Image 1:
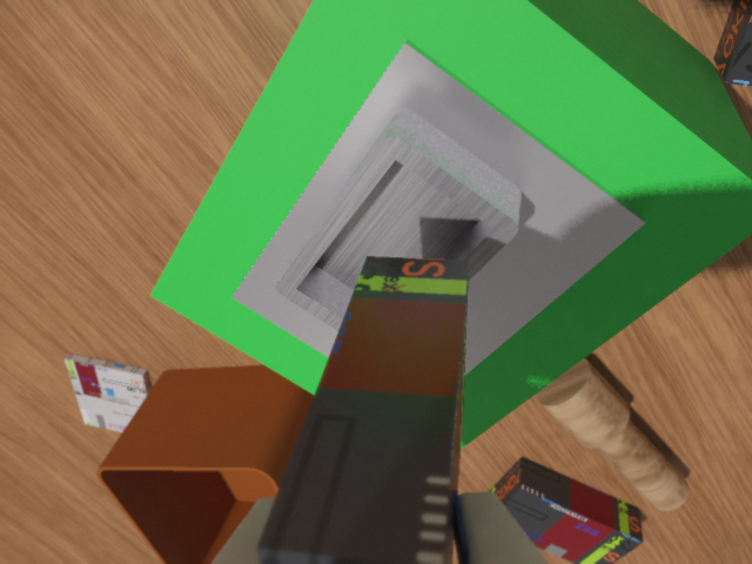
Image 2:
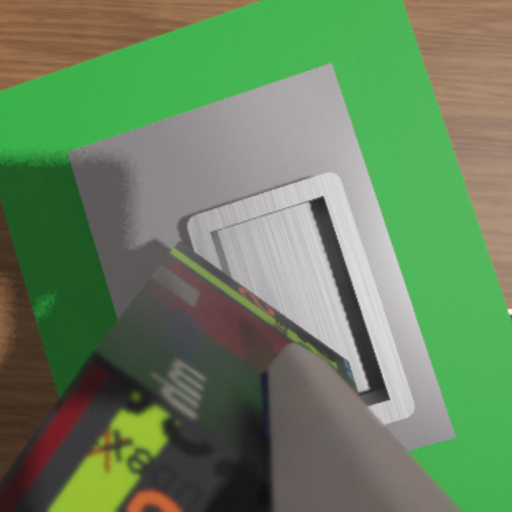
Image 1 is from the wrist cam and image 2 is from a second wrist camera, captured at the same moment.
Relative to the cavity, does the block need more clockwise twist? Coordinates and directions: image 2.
Yes.
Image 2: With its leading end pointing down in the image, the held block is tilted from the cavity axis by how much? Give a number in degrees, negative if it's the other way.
-7
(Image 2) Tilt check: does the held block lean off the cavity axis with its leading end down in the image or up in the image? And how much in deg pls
7° up
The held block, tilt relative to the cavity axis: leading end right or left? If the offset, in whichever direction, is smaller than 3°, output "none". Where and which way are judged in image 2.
left
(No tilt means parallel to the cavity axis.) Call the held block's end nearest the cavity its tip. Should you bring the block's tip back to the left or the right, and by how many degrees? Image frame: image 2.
The right, 4°
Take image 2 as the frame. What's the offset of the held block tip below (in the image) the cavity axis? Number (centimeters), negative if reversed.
0.40
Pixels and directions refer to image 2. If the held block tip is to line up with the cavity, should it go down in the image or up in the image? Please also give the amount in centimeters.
0.40 cm up
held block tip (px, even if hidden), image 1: (418, 338)
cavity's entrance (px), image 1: (387, 261)
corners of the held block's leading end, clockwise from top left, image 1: (371, 257), (465, 261), (460, 411), (377, 404)
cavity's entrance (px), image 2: (298, 314)
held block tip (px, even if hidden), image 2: (233, 342)
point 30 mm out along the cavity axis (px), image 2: (293, 332)
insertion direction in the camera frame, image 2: [0.11, 0.04, 0.99]
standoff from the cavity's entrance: 1.96 cm
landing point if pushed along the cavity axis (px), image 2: (242, 329)
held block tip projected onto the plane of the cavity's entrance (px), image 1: (430, 291)
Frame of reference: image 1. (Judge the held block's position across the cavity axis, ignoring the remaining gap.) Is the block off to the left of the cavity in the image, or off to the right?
It's off to the right.
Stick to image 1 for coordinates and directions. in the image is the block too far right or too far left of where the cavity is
too far right
